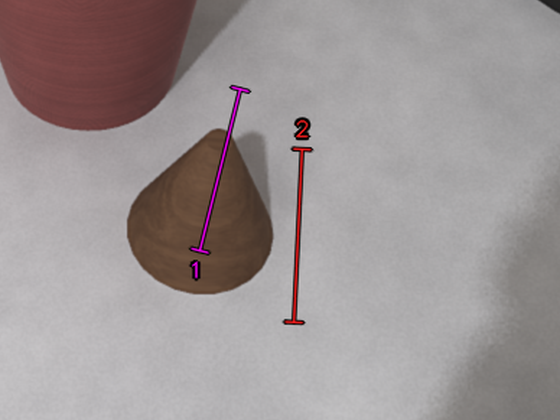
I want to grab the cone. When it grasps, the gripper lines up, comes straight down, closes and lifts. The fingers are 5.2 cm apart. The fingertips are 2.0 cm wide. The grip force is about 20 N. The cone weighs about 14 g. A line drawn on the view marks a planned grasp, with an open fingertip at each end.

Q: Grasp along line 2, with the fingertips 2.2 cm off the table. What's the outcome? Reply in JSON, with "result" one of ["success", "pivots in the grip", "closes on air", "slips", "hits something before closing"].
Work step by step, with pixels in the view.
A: Open fingertips: [293, 322] and [302, 149]
Way in: clear.
Between the pads: nothing. They close 0.2 cm to the side of it.
Answer: {"result": "closes on air"}
